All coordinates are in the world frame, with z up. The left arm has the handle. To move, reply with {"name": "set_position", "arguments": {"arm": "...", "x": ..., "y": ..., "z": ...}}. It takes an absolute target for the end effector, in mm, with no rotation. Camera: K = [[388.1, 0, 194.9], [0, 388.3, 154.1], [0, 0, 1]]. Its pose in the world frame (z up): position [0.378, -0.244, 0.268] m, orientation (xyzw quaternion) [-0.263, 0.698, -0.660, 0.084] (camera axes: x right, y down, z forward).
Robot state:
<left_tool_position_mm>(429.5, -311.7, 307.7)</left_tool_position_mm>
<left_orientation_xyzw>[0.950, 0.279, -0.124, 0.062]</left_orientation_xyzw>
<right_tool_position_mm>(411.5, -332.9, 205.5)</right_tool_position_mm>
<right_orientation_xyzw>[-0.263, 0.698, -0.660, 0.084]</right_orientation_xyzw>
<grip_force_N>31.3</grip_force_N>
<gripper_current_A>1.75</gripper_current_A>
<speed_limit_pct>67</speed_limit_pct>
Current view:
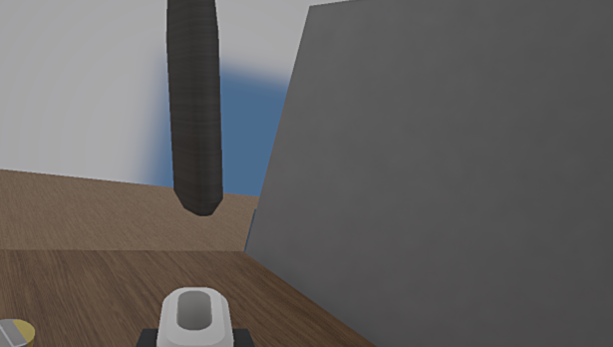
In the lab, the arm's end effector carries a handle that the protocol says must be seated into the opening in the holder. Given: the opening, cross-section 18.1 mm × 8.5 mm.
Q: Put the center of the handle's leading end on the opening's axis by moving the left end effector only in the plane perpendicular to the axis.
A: {"name": "set_position", "arguments": {"arm": "left", "x": 430.0, "y": -311.0, "z": 307.5}}
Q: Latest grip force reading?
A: 31.3 N
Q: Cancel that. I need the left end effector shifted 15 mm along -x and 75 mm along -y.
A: {"name": "set_position", "arguments": {"arm": "left", "x": 414.5, "y": -386.7, "z": 307.7}}
